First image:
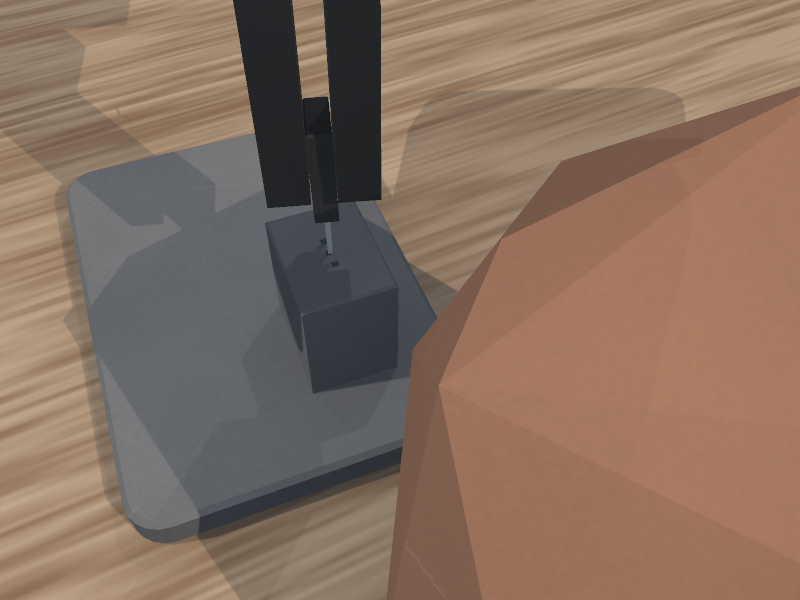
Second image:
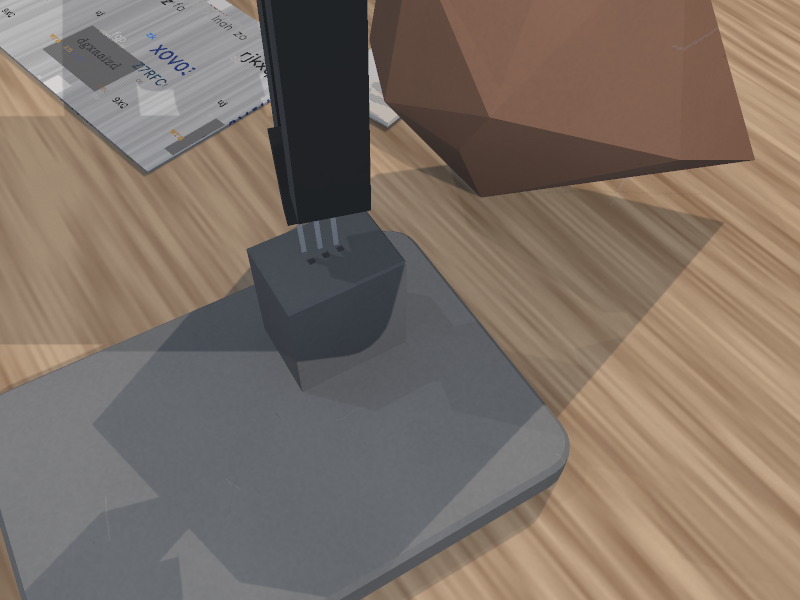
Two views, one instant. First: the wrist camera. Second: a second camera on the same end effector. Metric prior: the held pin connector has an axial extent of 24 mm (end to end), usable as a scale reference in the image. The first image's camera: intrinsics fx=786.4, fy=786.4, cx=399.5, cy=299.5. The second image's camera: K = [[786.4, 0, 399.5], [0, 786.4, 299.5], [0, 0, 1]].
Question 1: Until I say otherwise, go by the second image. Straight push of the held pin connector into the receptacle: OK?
No. Roll the held pin connector 14.7 degrees counterclockwise, as seen from its upper end. Move the held pin connector 0.8 mm right. Then slide it straight in.
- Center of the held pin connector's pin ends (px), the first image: (329, 240)
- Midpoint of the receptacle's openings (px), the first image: (329, 252)
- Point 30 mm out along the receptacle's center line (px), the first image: (315, 93)
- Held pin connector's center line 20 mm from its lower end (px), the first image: (318, 137)
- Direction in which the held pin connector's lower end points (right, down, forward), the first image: [0.00, 0.64, 0.77]
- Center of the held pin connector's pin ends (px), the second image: (319, 246)
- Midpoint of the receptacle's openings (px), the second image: (326, 254)
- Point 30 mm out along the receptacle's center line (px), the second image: (309, 99)
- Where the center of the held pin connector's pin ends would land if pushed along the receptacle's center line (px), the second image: (320, 254)
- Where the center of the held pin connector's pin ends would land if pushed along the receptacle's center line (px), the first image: (330, 248)
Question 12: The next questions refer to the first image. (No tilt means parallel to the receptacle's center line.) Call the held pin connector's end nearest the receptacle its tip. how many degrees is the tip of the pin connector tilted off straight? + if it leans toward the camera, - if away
+1.5°
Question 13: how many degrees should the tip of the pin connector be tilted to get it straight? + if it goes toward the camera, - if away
-1.5°
